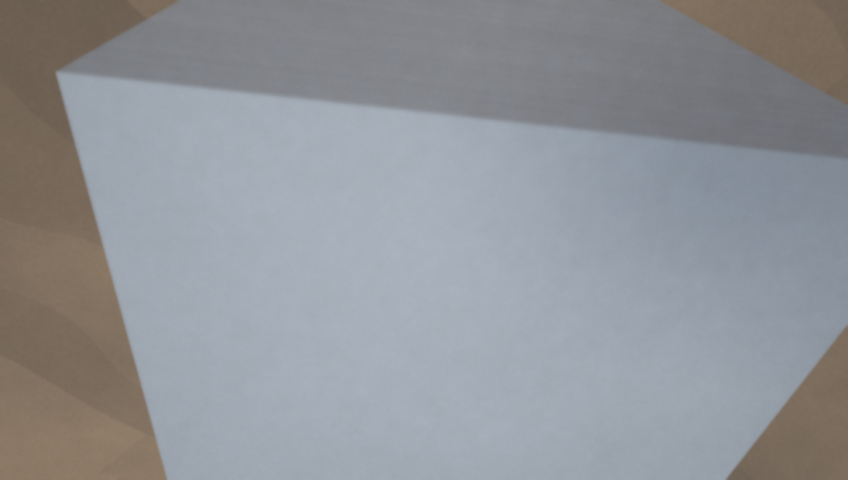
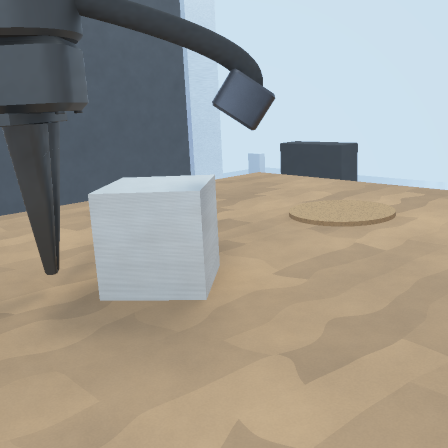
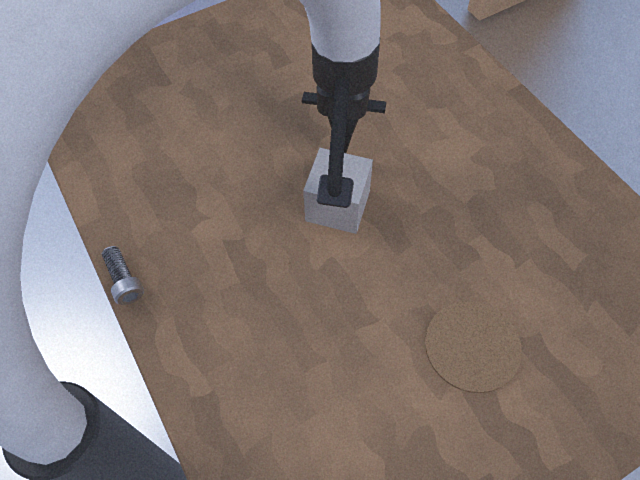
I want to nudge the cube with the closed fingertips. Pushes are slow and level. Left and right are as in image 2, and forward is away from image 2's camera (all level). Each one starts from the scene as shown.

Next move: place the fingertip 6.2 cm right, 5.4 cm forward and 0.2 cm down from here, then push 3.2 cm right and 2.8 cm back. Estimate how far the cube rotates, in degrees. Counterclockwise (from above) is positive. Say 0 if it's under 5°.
-25

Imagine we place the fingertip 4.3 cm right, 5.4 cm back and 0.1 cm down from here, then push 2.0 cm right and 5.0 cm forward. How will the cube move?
It slides along with almost no turn.

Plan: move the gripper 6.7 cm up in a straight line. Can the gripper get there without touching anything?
Yes

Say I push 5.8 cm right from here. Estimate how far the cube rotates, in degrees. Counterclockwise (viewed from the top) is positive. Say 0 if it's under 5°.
7

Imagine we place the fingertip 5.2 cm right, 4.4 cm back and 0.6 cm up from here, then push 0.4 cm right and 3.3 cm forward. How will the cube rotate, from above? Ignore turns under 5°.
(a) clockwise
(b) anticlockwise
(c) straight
a

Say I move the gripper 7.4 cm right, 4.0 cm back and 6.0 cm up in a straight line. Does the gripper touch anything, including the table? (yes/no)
yes
